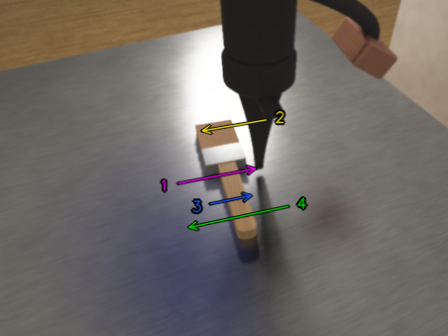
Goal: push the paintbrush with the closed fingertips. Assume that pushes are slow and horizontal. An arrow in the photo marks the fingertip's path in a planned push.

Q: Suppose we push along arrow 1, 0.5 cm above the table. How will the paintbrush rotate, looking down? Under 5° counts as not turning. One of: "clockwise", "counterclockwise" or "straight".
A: counterclockwise
